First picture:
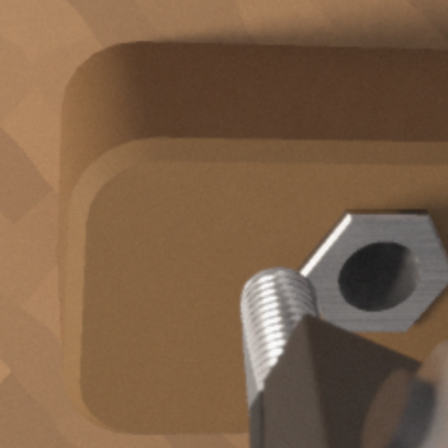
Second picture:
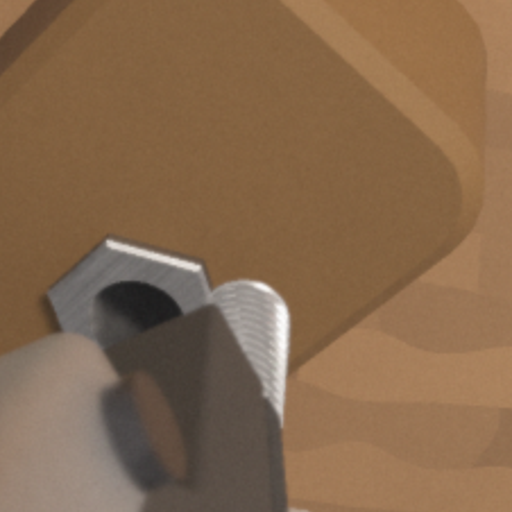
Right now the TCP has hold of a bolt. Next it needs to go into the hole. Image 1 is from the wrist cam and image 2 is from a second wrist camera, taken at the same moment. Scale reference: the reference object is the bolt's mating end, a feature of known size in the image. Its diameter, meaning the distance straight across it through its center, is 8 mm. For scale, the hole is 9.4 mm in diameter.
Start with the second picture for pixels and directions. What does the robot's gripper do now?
Tilt the bolt's tail end 3.0° left and 5.3° to the far side, pivoting on its leading end. Move the bolt 9.2 mm left and 10.2 mm to the far side. Then push it straight in.
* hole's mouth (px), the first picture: (379, 277)
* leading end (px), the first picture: (278, 297)
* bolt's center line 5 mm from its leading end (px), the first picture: (281, 324)
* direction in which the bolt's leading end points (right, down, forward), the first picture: [-0.01, -0.51, 0.86]
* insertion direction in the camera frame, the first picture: [-0.11, -0.51, 0.85]
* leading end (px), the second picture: (244, 317)
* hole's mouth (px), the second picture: (136, 322)
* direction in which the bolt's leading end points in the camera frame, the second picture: [0.14, -0.44, 0.89]
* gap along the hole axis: 8.7 mm
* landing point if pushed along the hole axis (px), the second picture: (257, 263)
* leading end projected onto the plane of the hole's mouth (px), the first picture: (264, 252)
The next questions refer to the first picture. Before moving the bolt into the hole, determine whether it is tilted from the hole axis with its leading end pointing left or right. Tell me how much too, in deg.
right, 5.5°
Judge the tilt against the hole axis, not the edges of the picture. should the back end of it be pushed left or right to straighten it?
right
